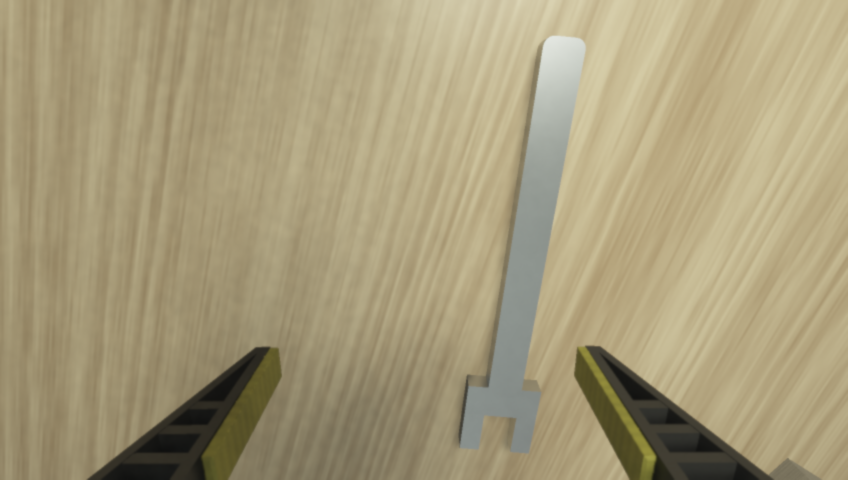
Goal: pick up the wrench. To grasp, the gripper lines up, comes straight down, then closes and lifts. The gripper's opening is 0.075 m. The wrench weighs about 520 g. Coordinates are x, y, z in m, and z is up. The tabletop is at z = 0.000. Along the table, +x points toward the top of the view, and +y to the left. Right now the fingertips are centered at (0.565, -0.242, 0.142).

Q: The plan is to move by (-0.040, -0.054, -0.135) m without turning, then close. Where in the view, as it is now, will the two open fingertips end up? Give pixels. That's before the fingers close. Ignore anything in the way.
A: (455, 289) and (586, 289)

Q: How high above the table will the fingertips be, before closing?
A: 0.007 m

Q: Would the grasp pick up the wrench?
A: Yes

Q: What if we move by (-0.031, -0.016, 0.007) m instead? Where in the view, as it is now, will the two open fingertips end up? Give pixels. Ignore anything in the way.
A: (345, 479) and (633, 479)

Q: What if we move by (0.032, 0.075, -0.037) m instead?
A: (69, 206) and (307, 204)

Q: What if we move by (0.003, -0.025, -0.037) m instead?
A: (390, 290) and (615, 289)

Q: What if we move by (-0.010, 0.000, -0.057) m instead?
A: (330, 300) and (524, 299)
